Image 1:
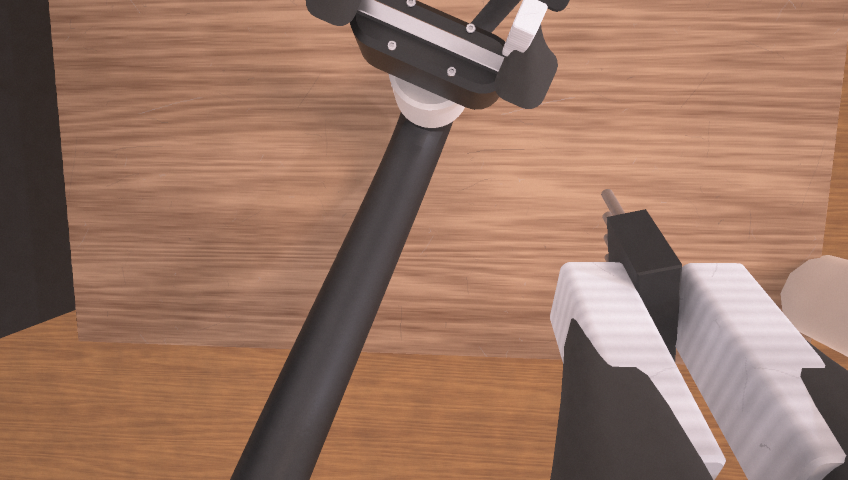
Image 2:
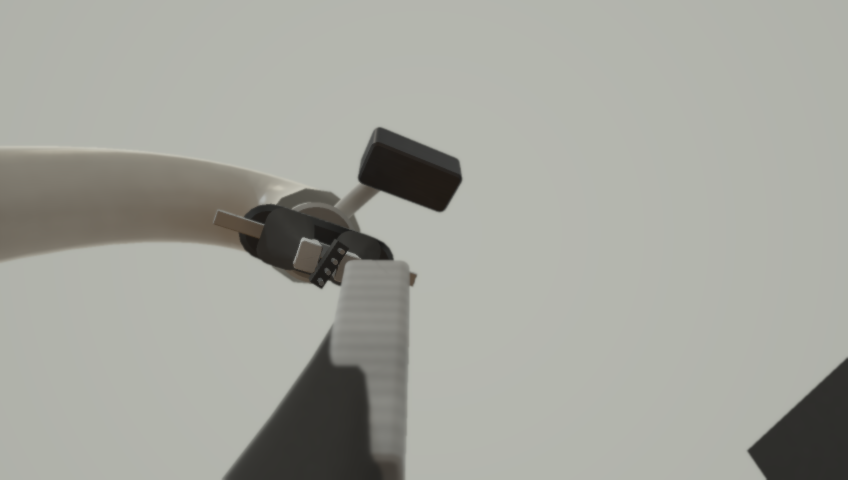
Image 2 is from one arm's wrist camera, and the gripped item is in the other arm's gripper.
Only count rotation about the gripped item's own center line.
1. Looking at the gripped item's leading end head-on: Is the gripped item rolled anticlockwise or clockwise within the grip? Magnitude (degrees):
15.1° clockwise
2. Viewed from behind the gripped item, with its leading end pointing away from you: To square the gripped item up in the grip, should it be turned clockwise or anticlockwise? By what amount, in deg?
15.1° clockwise
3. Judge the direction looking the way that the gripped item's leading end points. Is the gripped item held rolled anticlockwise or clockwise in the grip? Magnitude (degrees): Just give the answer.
15.1° anticlockwise
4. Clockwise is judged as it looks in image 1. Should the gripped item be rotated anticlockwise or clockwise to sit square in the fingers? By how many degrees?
15.1° clockwise
